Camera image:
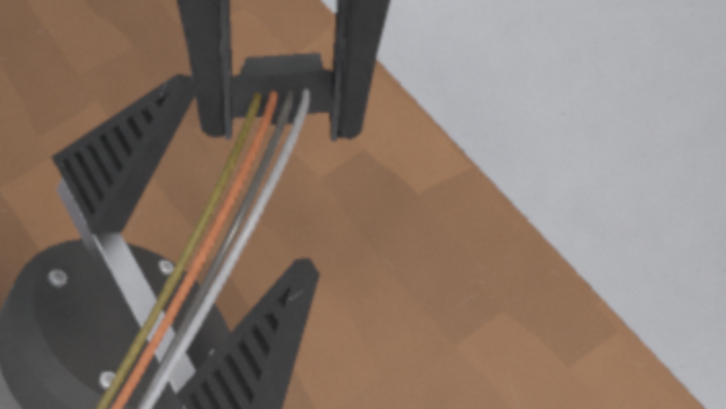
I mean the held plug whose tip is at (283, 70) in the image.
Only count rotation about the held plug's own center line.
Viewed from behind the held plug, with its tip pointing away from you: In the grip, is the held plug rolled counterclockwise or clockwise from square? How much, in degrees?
5 deg counterclockwise
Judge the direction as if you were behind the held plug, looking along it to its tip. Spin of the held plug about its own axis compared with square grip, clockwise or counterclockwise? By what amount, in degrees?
5 deg counterclockwise
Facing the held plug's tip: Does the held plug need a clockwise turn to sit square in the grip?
No
